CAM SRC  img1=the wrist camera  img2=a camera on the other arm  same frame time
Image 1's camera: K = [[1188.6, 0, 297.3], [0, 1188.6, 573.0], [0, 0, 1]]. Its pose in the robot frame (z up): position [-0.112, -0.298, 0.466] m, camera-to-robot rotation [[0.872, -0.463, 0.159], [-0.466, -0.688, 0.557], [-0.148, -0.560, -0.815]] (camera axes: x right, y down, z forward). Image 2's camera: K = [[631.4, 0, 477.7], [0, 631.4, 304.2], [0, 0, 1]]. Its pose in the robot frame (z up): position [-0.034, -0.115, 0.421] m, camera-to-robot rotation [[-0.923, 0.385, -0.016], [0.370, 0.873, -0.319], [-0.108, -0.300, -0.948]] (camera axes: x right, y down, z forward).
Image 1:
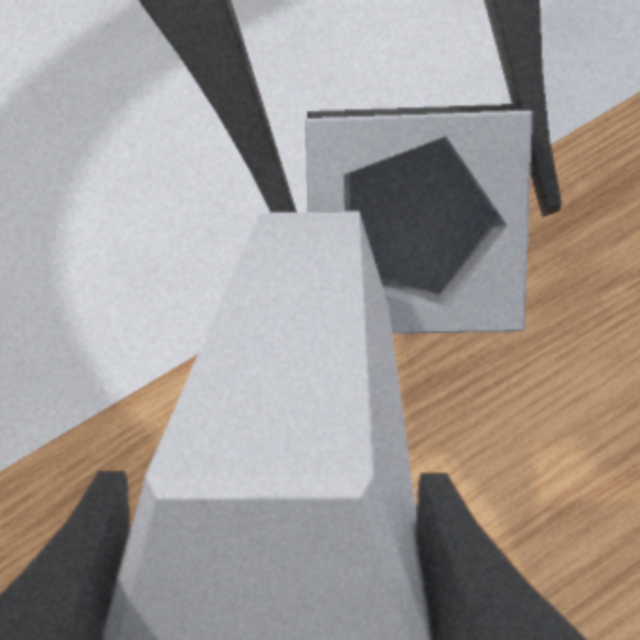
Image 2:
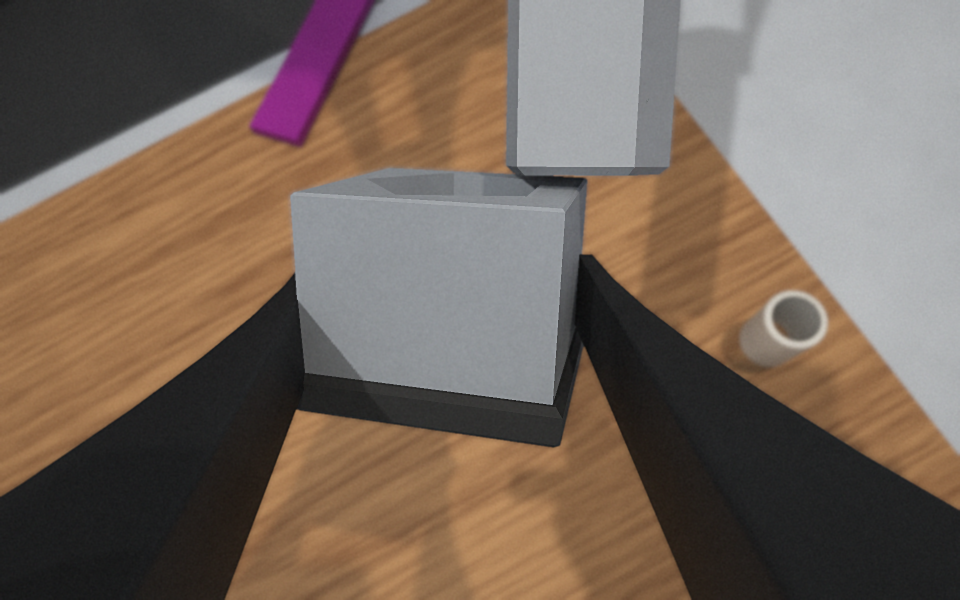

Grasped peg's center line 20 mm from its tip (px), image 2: [587, 34]

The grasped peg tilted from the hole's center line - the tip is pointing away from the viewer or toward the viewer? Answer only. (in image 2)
Toward

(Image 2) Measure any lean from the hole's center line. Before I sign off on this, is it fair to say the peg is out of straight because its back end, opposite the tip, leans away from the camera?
Yes
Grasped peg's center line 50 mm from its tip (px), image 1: [298, 362]

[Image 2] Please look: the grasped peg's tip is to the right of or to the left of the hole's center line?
Right

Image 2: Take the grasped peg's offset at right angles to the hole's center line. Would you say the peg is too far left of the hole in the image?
No
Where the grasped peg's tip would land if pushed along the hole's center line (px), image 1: [310, 279]

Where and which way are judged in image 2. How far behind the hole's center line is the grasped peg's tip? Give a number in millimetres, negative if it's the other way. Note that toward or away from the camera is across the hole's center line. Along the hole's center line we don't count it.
+5

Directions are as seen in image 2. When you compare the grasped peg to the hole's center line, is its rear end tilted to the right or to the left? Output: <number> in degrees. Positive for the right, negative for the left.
-1
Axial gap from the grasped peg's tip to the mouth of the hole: 1 mm
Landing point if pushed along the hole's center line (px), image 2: [581, 183]
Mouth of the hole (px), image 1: [417, 227]
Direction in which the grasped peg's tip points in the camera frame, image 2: [0.00, 0.98, 0.22]
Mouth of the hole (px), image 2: [457, 183]

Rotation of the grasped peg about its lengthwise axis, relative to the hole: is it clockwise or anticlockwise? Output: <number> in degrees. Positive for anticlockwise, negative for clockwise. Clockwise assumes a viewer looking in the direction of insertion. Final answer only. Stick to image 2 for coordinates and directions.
-19

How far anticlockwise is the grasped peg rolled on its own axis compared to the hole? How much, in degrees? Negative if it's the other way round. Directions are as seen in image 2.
-19
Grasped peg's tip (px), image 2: [582, 174]
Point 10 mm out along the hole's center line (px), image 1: [417, 232]
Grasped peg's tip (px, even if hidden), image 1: [310, 280]
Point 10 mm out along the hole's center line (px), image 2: [458, 113]
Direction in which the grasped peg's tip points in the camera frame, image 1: [0.04, -0.43, 0.90]

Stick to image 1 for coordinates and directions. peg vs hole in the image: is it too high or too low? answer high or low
low
